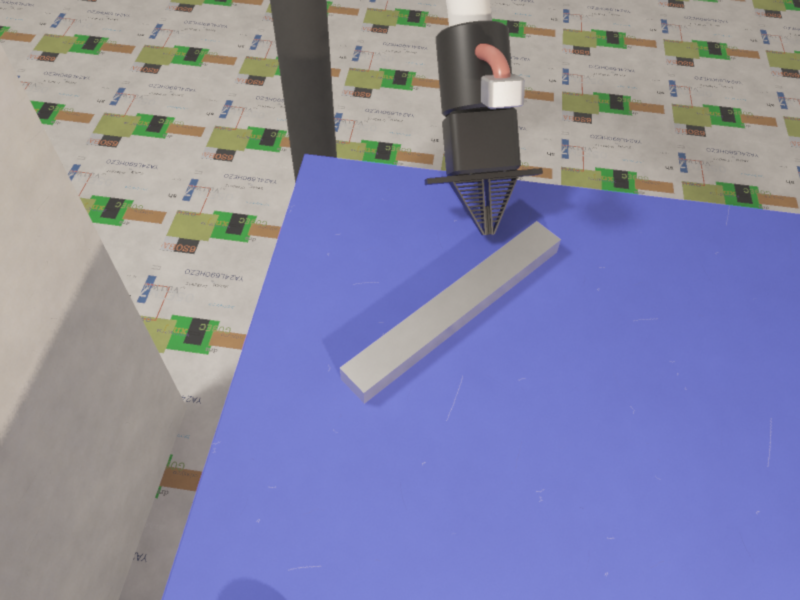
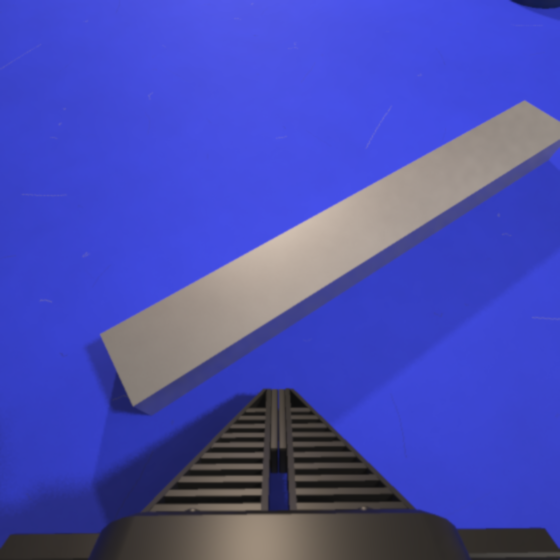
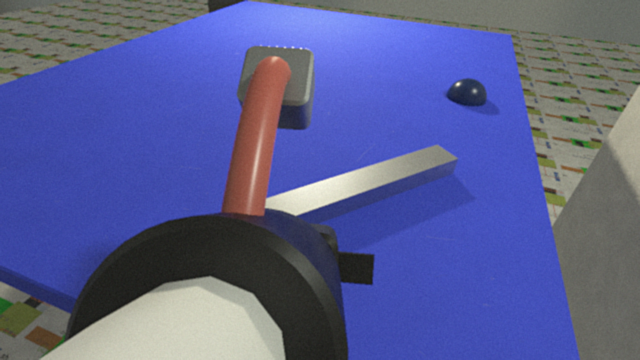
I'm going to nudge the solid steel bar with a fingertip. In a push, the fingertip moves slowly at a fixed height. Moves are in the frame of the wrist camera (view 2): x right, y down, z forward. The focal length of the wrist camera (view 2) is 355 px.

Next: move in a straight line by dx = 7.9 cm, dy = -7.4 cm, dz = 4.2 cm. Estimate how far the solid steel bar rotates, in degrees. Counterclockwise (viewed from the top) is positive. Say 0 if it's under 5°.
0
